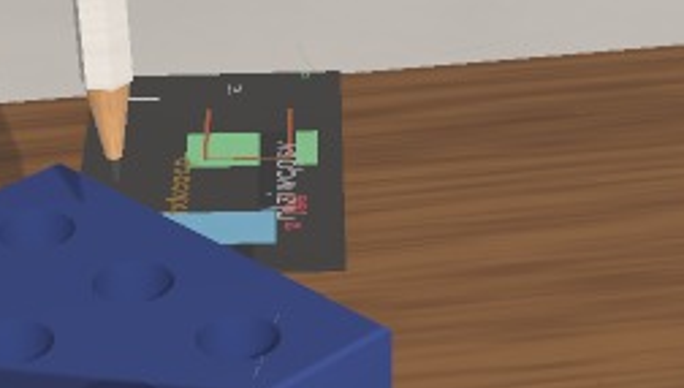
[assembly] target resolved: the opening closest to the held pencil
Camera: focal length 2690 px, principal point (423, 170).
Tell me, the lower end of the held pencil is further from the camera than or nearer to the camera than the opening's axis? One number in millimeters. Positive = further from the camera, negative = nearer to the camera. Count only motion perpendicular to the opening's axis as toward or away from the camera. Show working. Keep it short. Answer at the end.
Leading end at (116, 180), opening at (133, 282)
Gap along the axis ≈ 22.3 mm
Pushed straight in, it lands at (125, 303)
Its miss has a component of 20.4 px nearer to the camera
Scale that way ≈ 3.18 px/mm
Offset = 20.4 / 3.18 = 6.4 mm
Answer: -6.4

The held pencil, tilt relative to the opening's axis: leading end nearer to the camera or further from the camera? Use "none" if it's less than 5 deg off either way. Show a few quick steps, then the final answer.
Leading end at (116, 180)
20 mm back along its center line: (105, 65)
If it were straight, that would be at (108, 65)
The difference has a component of 0.6 px further from the camera
At about 2.87 px/mm, that's 0.6 / 2.87 = 0.2 mm
Its top leans asin(0.2 / 20) = 1° that way, so its leading end points nearer to the camera
Answer: none

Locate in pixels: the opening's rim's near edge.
(134, 303)

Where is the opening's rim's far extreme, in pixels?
(131, 261)

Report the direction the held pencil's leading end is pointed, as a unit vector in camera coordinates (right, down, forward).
[0.03, 0.88, 0.47]

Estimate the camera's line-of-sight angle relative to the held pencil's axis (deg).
62 deg

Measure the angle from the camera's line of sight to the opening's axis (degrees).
59 deg
